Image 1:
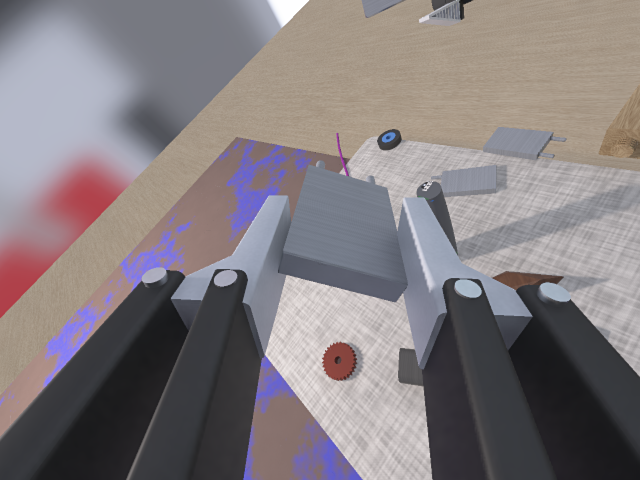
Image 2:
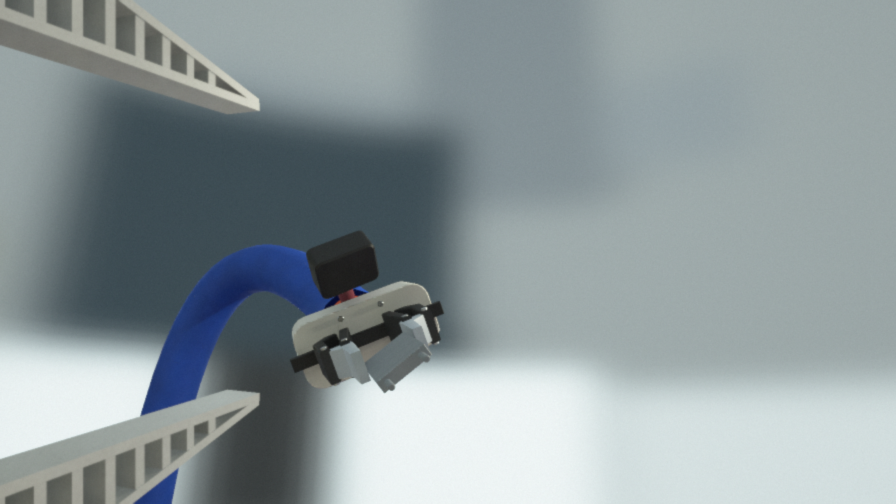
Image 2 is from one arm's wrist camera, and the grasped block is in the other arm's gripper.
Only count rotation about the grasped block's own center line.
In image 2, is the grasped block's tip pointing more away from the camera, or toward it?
toward

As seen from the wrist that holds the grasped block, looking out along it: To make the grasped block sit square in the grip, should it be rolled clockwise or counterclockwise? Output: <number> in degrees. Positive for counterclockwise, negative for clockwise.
17

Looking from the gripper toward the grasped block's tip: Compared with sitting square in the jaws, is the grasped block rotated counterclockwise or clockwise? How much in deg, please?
clockwise, 17 deg

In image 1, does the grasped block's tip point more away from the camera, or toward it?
away

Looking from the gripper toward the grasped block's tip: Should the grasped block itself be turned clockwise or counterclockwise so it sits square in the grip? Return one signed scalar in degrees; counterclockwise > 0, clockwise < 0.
17
